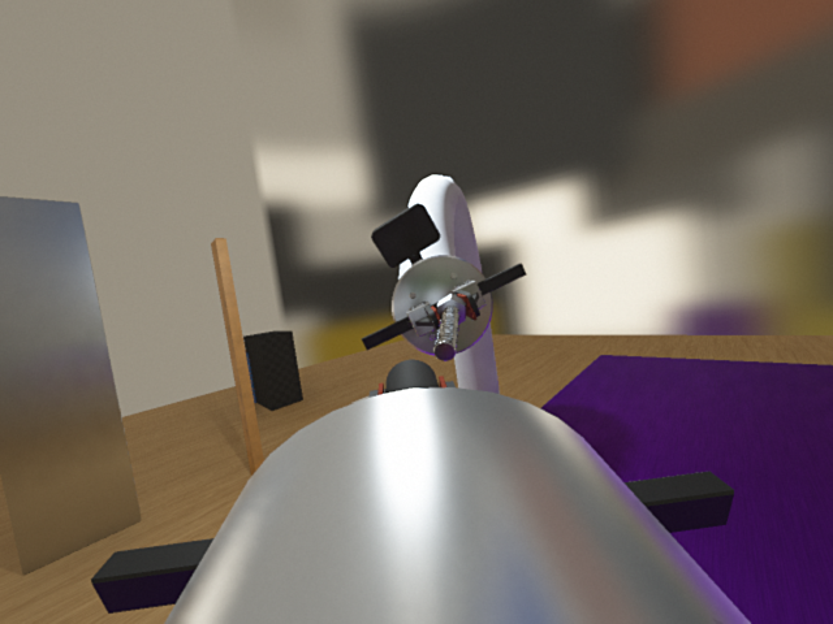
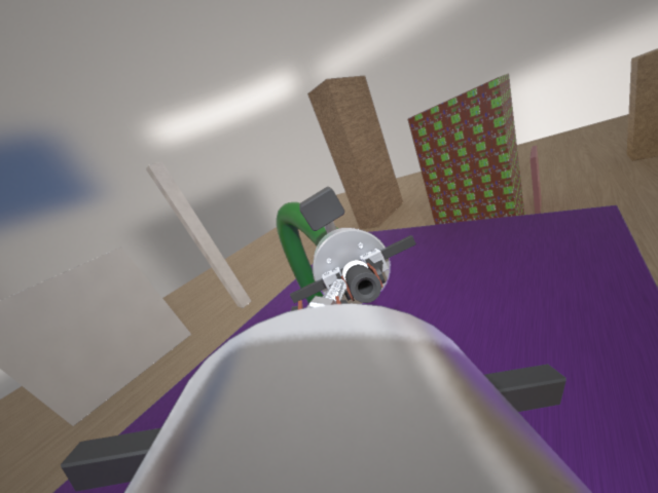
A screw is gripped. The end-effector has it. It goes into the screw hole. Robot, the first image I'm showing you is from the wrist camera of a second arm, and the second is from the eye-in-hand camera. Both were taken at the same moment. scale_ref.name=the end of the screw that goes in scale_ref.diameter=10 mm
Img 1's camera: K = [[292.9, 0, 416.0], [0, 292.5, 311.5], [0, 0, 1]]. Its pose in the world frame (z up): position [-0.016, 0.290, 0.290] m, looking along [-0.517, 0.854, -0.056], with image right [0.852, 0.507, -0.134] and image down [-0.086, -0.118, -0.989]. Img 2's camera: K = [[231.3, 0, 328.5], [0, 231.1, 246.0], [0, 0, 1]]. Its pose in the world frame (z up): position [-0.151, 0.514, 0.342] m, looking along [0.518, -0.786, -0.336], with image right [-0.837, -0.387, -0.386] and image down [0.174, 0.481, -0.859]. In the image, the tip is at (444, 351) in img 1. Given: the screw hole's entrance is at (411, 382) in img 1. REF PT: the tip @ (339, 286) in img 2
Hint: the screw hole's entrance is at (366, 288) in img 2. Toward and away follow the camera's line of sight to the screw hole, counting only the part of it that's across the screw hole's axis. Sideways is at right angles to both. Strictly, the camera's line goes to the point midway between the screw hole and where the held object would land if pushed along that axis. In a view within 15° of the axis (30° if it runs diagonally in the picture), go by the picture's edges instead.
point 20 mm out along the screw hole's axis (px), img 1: (409, 362)
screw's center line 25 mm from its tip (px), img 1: (448, 327)
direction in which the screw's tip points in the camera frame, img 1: [-0.17, 0.37, -0.91]
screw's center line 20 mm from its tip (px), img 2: (333, 296)
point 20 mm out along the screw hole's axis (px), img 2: (372, 297)
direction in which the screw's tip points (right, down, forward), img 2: [0.22, -0.13, 0.97]
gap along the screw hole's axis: 4 mm
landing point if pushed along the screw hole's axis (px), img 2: (339, 284)
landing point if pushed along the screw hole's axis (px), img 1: (446, 355)
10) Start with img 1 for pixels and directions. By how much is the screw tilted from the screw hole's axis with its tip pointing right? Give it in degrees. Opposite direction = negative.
-15
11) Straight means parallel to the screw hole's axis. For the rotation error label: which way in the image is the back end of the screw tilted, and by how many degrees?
Right, 15°
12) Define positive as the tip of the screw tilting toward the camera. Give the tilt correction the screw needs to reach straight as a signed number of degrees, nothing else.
3
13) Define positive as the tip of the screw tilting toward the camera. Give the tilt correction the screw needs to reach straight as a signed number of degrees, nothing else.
3
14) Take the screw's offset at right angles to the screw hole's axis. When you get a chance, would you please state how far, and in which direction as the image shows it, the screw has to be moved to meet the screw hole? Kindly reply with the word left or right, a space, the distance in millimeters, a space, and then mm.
left 17 mm
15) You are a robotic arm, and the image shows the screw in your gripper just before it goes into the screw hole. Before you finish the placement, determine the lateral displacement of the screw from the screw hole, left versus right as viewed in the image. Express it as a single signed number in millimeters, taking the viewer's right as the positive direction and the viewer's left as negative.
+17 mm
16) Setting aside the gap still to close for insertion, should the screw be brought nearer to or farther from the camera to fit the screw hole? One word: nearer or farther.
farther
